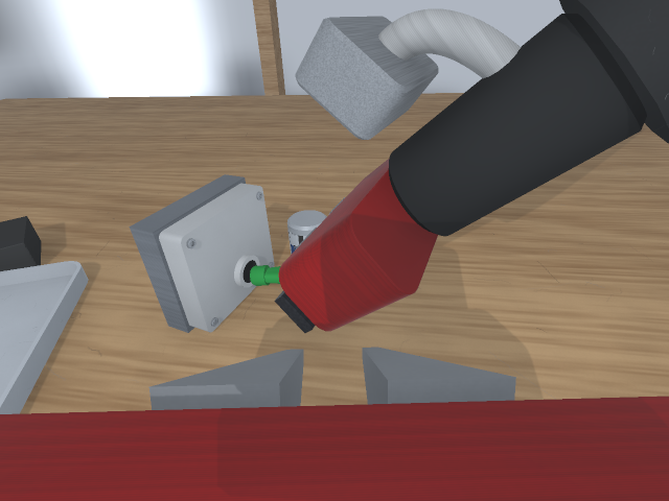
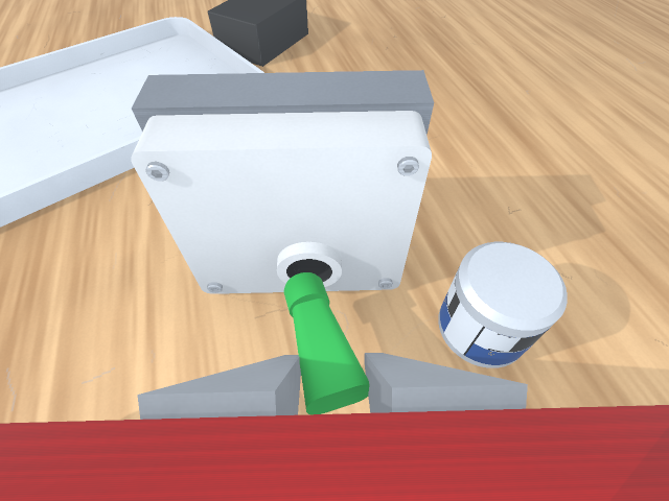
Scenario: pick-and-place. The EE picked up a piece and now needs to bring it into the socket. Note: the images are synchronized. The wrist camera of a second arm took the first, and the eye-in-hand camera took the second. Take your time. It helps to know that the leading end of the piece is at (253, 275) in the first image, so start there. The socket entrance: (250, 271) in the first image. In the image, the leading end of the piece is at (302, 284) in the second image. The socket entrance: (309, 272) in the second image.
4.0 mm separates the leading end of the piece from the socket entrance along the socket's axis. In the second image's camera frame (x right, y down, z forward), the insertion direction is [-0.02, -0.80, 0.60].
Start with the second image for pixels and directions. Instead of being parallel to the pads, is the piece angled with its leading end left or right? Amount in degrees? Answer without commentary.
left, 16 degrees

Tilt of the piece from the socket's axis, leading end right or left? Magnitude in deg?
left, 15 degrees

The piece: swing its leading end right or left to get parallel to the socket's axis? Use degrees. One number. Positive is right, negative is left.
15

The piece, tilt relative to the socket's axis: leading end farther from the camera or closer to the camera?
farther

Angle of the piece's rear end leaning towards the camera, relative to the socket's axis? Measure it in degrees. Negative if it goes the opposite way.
8

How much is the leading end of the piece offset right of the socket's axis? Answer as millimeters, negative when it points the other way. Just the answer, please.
-2.2

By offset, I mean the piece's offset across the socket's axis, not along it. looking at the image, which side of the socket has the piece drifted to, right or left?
left

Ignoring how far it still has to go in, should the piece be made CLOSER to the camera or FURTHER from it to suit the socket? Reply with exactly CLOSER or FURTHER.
CLOSER

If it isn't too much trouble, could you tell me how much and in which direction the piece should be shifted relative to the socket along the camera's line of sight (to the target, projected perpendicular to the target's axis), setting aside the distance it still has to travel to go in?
0.9 mm toward the camera
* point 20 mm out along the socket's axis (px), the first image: (277, 278)
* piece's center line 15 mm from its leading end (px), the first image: (276, 274)
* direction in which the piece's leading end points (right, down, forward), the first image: [-0.98, 0.05, 0.19]
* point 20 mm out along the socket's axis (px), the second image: (308, 329)
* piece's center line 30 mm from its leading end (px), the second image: (329, 368)
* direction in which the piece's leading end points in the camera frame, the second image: [-0.30, -0.69, 0.66]
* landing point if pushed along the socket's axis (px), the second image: (302, 273)
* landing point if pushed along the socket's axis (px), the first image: (248, 274)

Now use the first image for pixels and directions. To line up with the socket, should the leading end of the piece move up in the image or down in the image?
up
